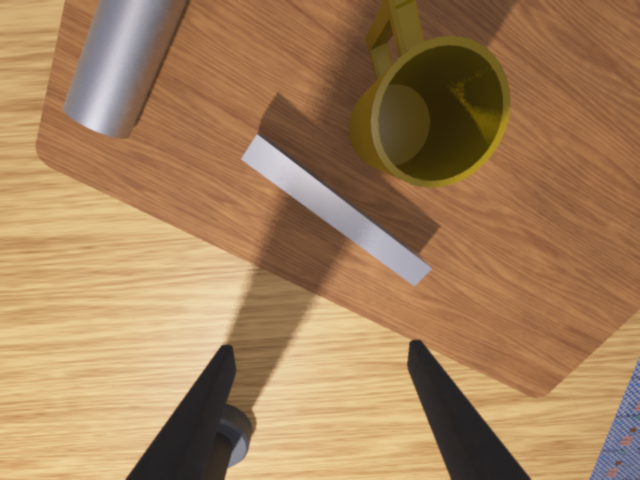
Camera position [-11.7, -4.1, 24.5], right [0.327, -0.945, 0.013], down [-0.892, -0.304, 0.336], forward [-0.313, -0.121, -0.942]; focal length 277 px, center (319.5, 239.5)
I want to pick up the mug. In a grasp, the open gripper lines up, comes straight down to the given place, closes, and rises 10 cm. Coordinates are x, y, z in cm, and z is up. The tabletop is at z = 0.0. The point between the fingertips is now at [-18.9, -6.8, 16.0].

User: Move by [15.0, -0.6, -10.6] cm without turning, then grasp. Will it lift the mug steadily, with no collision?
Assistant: Yes.

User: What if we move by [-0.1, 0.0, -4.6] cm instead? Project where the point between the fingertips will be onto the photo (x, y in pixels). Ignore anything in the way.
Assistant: [319, 295]

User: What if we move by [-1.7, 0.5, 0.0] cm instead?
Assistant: [294, 384]

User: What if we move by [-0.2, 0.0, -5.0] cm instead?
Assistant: [318, 293]
